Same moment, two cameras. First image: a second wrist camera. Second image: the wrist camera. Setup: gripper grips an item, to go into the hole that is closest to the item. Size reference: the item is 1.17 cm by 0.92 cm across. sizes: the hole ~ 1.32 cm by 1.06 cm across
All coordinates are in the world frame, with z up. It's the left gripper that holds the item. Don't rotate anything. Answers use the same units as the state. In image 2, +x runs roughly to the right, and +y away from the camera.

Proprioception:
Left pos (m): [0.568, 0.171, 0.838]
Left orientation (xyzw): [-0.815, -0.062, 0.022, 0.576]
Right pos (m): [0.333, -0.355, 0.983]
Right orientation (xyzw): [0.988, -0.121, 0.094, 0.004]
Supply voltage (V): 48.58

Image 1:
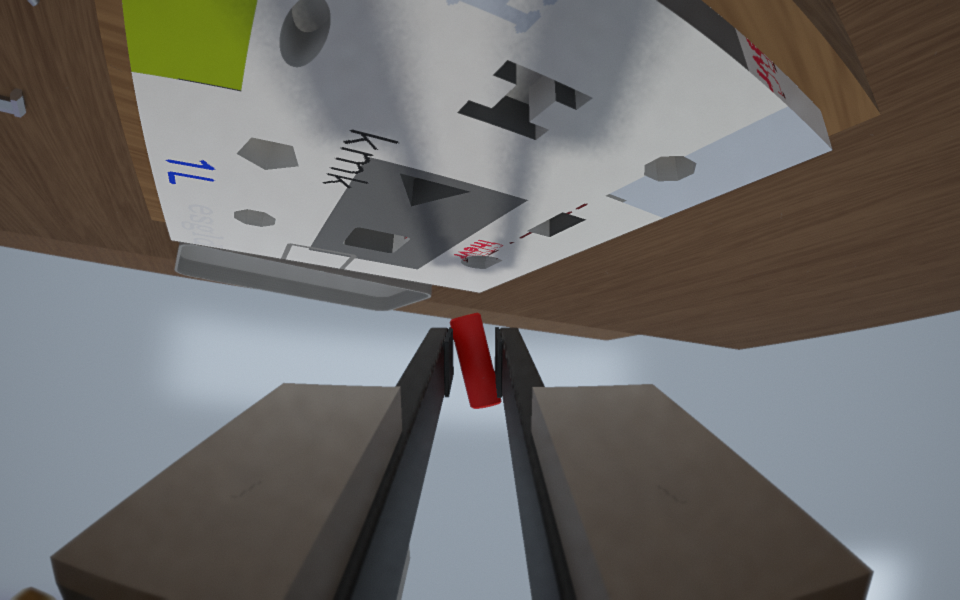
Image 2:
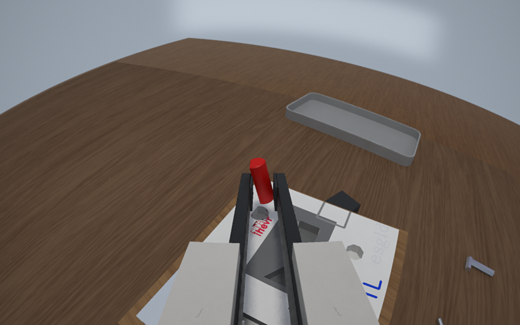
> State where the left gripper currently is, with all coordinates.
[0.568, 0.171, 0.838]

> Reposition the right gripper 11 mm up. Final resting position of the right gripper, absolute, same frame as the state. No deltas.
[0.333, -0.355, 0.994]
